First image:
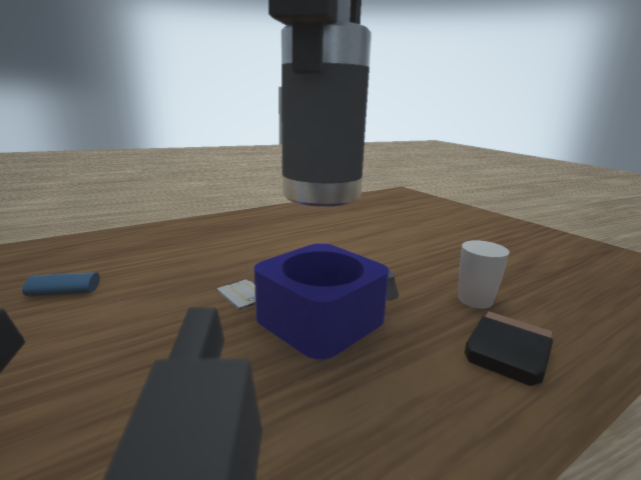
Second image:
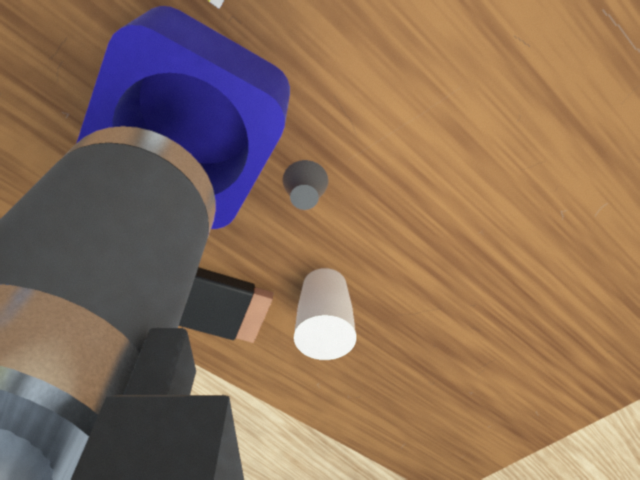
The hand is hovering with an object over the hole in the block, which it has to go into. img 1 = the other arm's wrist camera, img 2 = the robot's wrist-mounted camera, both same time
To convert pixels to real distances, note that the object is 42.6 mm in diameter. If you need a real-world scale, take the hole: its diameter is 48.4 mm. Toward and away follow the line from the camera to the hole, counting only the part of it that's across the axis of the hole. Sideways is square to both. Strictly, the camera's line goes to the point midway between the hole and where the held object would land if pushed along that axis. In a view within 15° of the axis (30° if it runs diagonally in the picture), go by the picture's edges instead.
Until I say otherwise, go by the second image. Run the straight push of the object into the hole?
Yes. It's lined up and straight, so slide it straight in.
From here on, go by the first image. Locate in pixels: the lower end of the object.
(321, 196)
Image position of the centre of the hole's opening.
(322, 267)
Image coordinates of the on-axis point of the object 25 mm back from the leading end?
(322, 150)
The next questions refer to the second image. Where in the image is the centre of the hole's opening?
(181, 140)
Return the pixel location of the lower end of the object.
(142, 194)
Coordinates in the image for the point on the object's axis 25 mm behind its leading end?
(111, 245)
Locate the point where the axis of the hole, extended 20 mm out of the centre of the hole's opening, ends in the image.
(166, 165)
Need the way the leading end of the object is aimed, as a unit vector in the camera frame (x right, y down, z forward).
[0.00, -0.57, 0.82]
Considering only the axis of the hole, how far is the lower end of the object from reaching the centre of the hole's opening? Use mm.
42.5 mm
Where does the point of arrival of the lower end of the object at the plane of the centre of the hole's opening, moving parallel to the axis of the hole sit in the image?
(178, 136)
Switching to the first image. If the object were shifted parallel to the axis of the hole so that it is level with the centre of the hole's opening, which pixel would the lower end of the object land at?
(319, 267)
